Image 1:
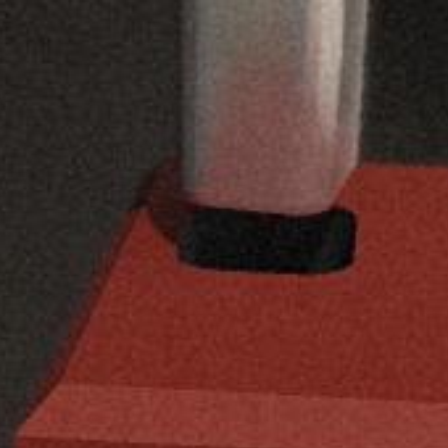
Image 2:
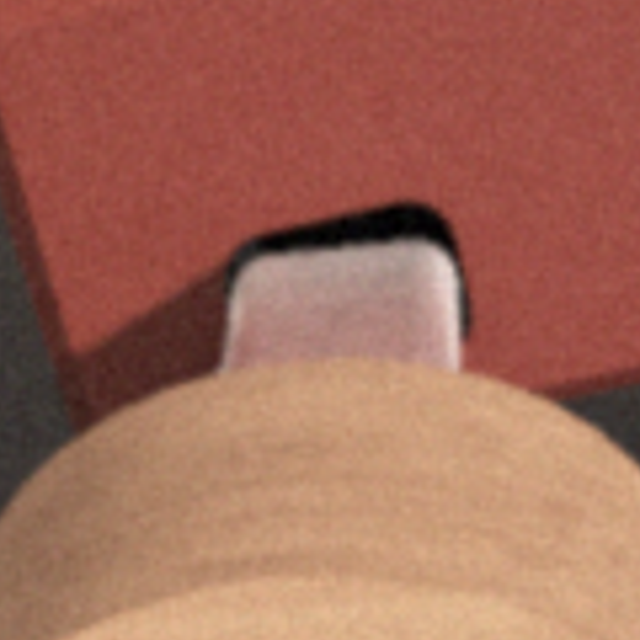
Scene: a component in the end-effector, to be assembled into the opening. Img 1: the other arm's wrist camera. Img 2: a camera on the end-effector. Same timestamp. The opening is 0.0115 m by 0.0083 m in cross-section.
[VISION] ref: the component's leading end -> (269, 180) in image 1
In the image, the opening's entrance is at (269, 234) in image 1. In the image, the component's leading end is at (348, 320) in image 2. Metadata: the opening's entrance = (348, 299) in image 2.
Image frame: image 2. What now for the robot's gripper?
Twist the component 7° counterclockwise, as seen from its back end. Then push it straight in.
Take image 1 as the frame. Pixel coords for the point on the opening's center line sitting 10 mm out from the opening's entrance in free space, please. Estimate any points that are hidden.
(273, 6)
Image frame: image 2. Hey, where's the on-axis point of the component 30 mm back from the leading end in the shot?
(329, 601)
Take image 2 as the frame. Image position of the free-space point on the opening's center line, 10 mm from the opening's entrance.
(343, 383)
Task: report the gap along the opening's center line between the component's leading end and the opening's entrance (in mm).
2.5 mm
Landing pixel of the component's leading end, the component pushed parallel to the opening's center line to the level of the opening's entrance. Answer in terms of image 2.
(349, 300)
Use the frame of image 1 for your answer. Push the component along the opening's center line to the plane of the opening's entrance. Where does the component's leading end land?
(268, 234)
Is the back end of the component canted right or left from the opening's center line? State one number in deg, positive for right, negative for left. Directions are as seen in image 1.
1
